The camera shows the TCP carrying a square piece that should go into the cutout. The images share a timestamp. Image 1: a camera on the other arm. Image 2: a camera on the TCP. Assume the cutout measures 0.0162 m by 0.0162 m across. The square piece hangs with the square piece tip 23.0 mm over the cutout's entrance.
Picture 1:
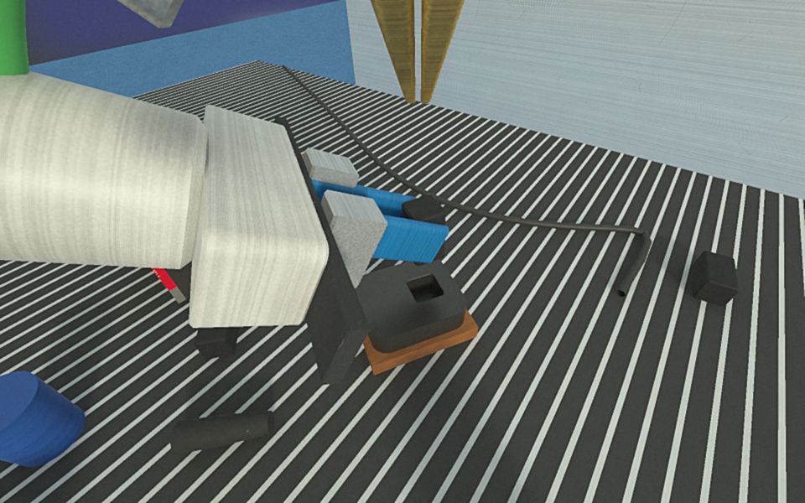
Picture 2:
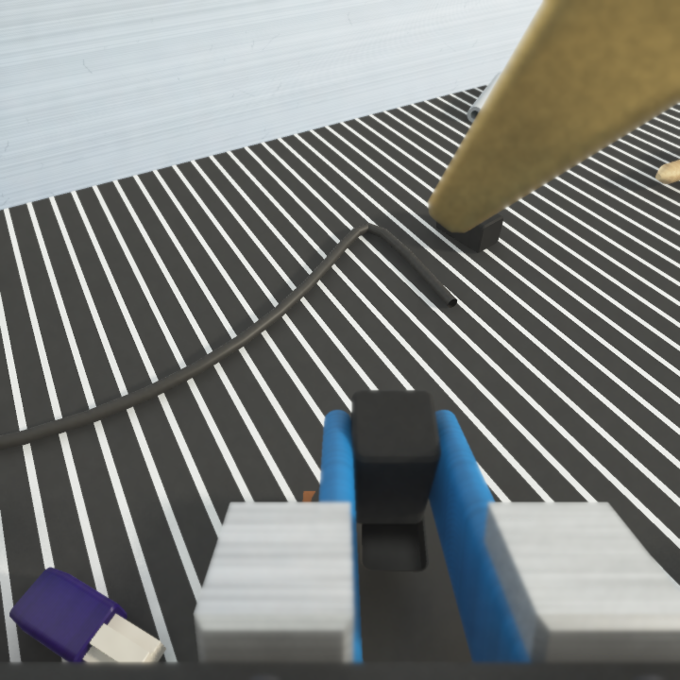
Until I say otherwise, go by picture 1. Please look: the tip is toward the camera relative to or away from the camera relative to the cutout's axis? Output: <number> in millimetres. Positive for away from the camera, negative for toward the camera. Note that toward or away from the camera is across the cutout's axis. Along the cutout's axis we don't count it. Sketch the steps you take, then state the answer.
Picture 1: tip at [424, 252], cutout at [425, 287]
Picture 2: tip at [385, 490], cutout at [393, 537]
Let g be the gap along the axis, d the offset away from picture 1's camera, and s the offset to the right in picture 1
s ≈ -0.7 mm
In picture 1 it looks 17.4 mm out along the axis: 0.65 g + 0.76 d = 17.4
In picture 2 it looks -3.4 mm across the axis (right is positive): -0.97 d + 0.23 s = -3.4
Solving: g = 22.9 mm, d = 3.3 mm
Final answer: 3.3
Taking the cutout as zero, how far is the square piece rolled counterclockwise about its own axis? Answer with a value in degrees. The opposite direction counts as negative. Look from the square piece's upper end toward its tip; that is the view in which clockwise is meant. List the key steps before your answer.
Across its tip, its midline runs from [411, 257] to [437, 248]
Matched to the cutout, that would run from [411, 256] to [437, 248]
So it's rolled about 1° counterclockwise
Final answer: 1
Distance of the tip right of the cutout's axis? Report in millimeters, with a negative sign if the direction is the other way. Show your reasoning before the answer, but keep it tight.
Tip at [424, 252], cutout at [425, 287]
Gap along the axis ≈ 23.0 mm
Pushed straight in, it lands at [424, 282]
Its miss has a component of 1.2 px left
Scale that way ≈ 1.83 px/mm
Offset = 1.2 / 1.83 = 0.7 mm
Final answer: -0.7
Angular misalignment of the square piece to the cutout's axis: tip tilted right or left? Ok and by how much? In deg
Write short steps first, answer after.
Tip at [424, 252]
20 mm back along its center line: [423, 222]
If it were straight, that would be at [425, 221]
The difference has a component of 1.6 px left
At about 2.16 px/mm, that's 1.6 / 2.16 = 0.7 mm
Its upper end leans asin(0.7 / 20) = 2° that way, so its tip points right
Final answer: right, 2°
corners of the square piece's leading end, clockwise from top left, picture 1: [406, 248], [431, 239], [443, 257], [417, 266]
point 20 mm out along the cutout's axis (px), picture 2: [399, 500]
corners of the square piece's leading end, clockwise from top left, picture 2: [353, 462], [413, 462], [419, 521], [354, 521]
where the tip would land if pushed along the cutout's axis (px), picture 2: [380, 534]
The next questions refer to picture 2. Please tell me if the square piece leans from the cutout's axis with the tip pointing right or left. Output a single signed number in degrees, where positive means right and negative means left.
-1
